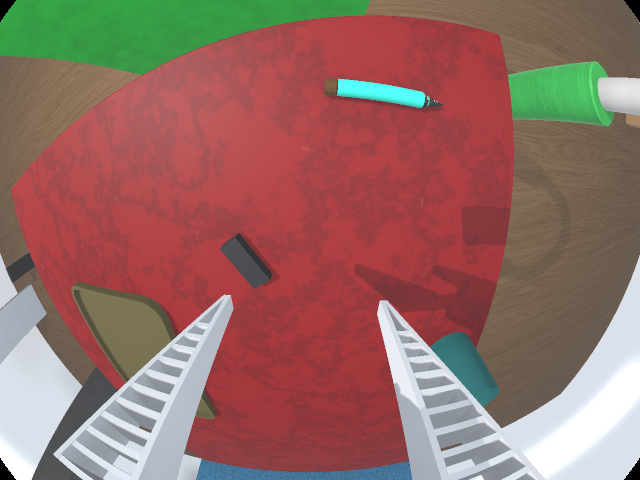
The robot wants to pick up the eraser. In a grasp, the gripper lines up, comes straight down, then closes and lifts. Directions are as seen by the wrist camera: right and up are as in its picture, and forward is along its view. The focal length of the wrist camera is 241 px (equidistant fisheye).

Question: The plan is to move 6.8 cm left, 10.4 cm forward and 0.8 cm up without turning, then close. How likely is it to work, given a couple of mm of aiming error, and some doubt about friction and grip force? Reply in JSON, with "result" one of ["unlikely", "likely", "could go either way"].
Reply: {"result": "likely"}

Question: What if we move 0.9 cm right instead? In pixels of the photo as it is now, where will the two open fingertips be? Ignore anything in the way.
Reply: (250, 303) and (397, 306)

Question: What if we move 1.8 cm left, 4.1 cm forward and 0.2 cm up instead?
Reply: (228, 282) and (336, 288)
